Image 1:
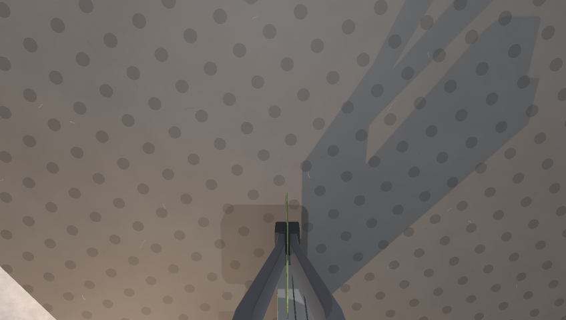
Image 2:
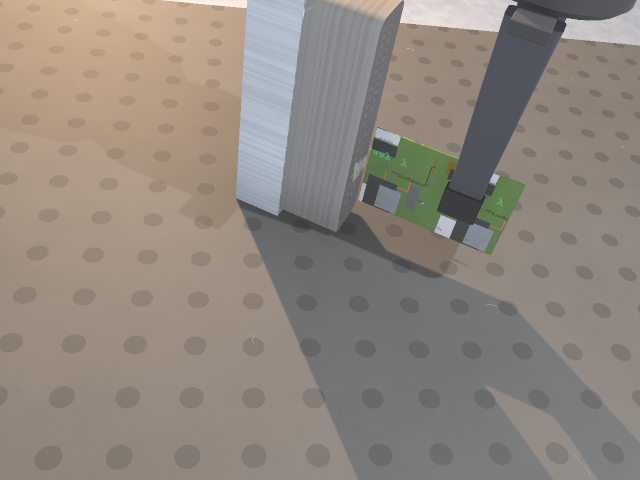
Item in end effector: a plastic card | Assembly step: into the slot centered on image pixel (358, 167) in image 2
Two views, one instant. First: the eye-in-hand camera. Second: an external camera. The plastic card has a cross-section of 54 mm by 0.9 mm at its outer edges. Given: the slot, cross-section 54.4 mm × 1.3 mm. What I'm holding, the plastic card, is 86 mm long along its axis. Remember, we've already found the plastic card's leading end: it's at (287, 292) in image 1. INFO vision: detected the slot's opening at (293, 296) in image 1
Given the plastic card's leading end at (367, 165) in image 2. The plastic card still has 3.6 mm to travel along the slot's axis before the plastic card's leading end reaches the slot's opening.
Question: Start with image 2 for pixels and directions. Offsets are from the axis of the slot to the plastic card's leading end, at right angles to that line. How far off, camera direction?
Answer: 4.7 mm too far from the camera.

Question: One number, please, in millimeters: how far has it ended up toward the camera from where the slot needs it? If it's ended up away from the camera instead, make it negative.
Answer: -4.7 mm

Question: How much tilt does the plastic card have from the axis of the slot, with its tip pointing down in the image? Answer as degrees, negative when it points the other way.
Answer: -0.2
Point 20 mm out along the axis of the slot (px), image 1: (293, 277)
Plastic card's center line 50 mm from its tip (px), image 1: (287, 244)
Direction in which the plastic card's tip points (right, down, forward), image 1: [0.01, 0.97, 0.26]
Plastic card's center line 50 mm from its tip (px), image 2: (447, 197)
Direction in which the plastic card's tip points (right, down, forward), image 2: [-0.90, -0.40, 0.20]
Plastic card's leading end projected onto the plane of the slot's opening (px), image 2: (361, 162)
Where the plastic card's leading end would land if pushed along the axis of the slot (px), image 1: (287, 296)

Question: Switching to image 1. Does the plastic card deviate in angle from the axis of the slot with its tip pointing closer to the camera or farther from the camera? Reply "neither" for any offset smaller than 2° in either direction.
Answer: neither
